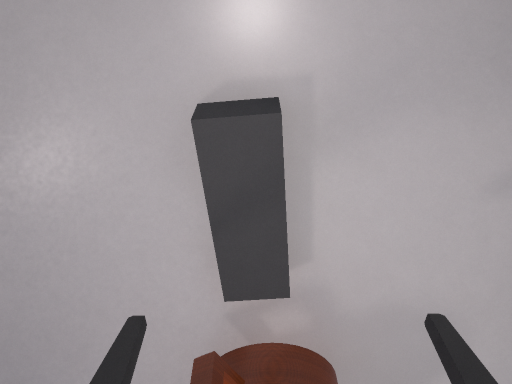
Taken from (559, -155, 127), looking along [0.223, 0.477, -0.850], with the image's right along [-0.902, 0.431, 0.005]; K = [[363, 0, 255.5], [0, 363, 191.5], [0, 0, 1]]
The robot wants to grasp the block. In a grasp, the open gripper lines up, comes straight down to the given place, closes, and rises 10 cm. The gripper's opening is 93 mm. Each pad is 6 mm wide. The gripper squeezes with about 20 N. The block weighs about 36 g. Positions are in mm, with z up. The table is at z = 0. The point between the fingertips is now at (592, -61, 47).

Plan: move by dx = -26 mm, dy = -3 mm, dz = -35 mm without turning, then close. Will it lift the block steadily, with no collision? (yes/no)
no
